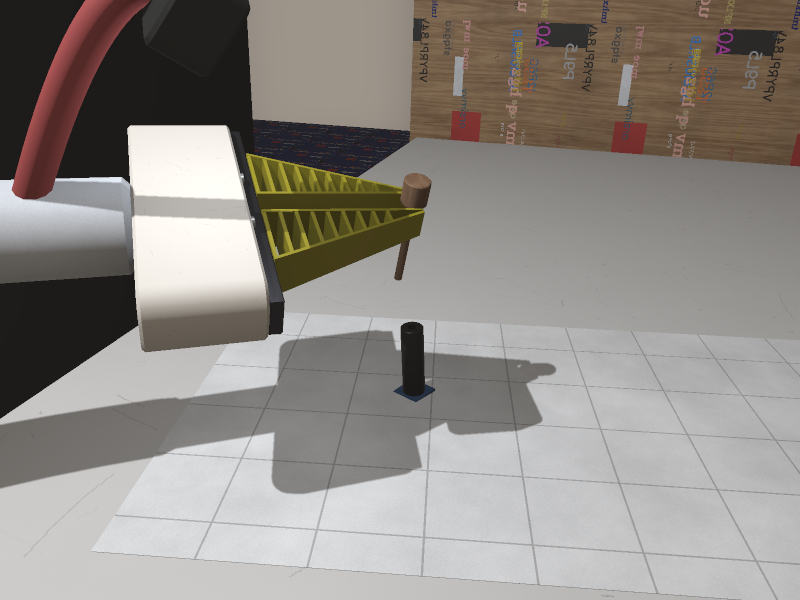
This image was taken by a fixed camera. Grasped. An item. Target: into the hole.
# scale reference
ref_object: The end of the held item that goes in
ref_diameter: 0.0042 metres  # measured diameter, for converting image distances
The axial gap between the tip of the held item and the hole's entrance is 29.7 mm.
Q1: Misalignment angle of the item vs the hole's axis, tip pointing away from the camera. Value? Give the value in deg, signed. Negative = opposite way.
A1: 14
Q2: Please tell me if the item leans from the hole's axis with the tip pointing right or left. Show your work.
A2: Tip at (397, 278)
50 mm back along its center line: (413, 200)
If it were straight, that would be at (394, 188)
The difference has a component of 19.3 px right
At about 2.03 px/mm, that's 19.3 / 2.03 = 9.5 mm
Its rear end leans asin(9.5 / 50) = 11° that way, so its tip points left
Answer: left
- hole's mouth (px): (411, 327)
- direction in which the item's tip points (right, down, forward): [-0.16, 0.74, 0.66]
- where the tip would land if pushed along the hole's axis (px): (399, 327)
